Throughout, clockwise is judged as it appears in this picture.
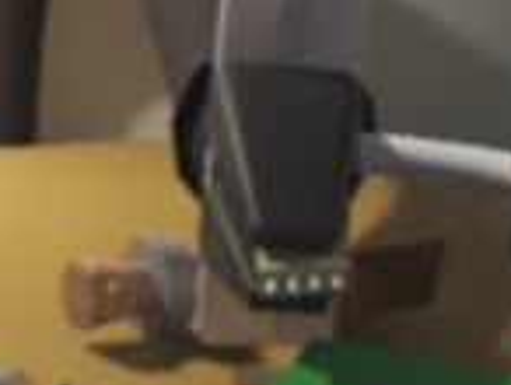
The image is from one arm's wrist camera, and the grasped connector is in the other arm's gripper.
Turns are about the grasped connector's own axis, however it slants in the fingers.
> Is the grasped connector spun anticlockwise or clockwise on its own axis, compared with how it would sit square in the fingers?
Anticlockwise
